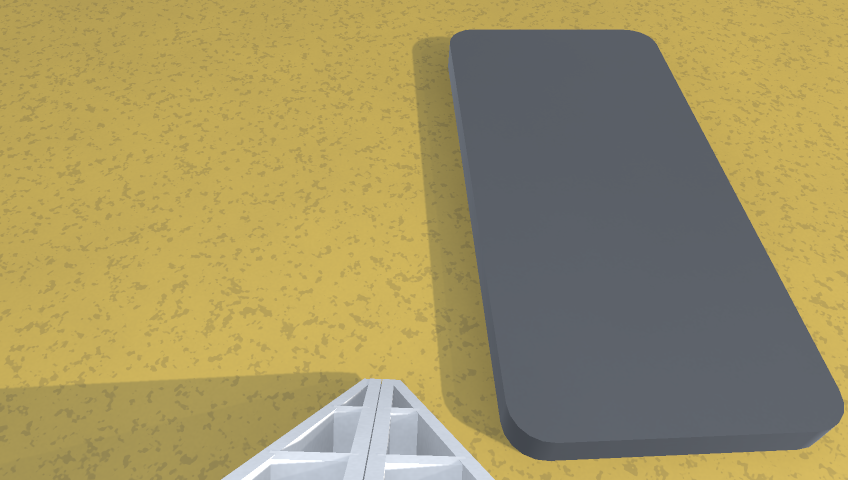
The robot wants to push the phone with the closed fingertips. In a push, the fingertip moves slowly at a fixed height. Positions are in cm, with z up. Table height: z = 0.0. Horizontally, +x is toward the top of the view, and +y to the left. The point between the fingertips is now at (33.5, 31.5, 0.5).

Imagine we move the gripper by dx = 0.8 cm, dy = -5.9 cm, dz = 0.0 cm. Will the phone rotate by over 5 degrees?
Yes
